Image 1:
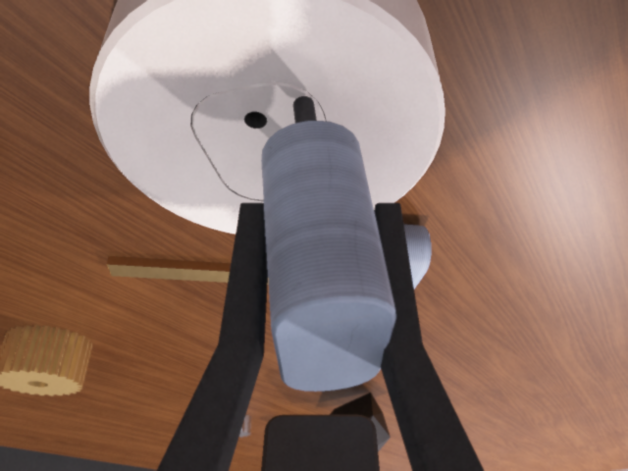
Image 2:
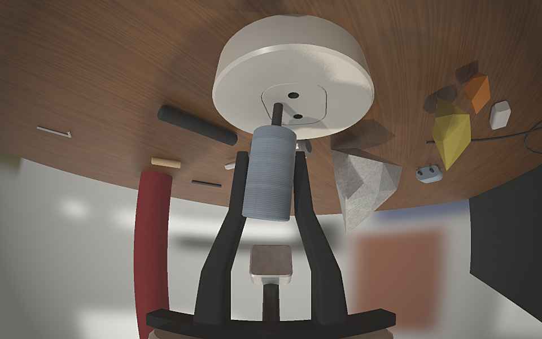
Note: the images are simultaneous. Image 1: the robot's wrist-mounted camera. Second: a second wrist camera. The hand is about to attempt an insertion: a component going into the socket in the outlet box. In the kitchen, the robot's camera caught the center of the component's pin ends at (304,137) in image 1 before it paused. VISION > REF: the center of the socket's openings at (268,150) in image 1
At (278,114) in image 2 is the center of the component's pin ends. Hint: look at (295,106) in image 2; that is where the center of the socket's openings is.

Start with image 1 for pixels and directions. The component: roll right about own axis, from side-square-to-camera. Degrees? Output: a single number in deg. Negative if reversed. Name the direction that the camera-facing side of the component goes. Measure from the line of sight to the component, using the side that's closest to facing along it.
3.9

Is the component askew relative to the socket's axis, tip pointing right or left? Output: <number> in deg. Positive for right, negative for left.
-4.9

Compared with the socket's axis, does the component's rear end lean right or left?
right

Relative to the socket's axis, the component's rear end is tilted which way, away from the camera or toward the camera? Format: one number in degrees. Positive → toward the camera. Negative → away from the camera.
1.4

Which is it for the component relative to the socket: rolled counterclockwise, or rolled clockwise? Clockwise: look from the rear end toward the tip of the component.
clockwise

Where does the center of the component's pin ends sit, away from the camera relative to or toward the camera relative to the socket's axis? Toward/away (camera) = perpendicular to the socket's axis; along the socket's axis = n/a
toward

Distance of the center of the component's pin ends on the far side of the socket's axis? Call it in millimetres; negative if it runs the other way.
-6.1
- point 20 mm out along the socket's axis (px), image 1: (265,220)
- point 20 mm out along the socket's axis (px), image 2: (297,144)
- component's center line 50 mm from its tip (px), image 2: (266,217)
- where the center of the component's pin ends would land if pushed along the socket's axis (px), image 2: (278,112)
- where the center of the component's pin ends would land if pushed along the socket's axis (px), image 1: (304,132)

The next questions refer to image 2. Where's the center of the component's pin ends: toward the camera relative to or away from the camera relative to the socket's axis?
away

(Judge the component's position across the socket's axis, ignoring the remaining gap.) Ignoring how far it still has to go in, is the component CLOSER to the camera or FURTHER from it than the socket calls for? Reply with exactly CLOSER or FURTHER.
FURTHER
